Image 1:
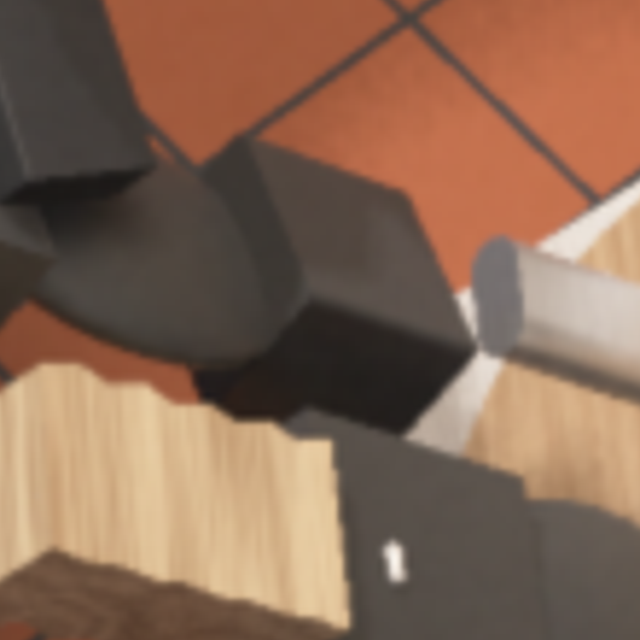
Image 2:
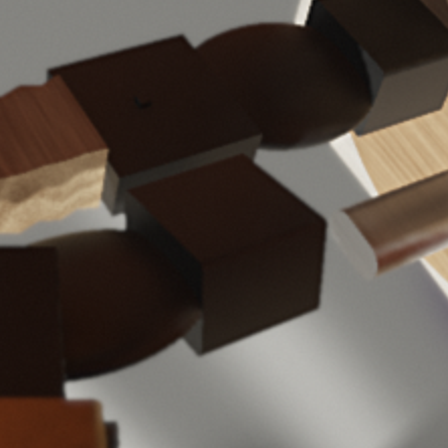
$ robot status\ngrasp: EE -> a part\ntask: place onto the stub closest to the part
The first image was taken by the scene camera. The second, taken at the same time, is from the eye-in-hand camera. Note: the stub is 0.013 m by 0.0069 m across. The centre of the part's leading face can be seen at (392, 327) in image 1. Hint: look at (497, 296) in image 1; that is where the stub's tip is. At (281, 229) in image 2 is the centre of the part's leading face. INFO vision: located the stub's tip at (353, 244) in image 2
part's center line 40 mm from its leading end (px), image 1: (64, 217)
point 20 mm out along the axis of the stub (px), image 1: (345, 243)
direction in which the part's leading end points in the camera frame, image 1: [0.76, 0.29, 0.59]
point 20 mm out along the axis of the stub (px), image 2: (249, 284)
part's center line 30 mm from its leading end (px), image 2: (108, 290)
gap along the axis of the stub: 12 mm
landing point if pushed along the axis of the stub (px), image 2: (340, 208)
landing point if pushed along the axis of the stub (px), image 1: (481, 357)

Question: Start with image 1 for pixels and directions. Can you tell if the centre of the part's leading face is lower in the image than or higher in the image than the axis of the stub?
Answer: lower

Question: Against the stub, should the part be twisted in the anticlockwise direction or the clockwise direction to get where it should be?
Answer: clockwise
